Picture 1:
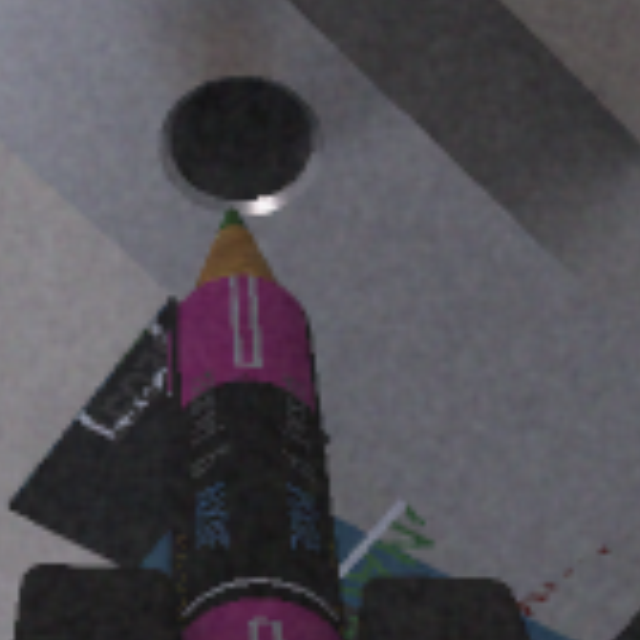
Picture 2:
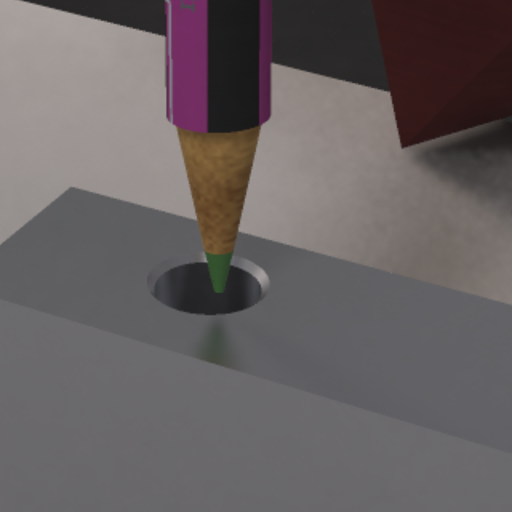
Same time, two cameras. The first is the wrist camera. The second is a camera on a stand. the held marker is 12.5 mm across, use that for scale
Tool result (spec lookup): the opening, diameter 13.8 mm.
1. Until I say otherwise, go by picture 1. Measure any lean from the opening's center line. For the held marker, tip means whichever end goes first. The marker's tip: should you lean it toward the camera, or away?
toward
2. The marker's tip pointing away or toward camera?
away
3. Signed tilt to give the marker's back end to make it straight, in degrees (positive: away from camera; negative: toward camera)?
+6°
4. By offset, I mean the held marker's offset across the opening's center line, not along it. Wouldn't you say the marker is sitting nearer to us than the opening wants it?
No
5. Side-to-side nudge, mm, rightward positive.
1 mm
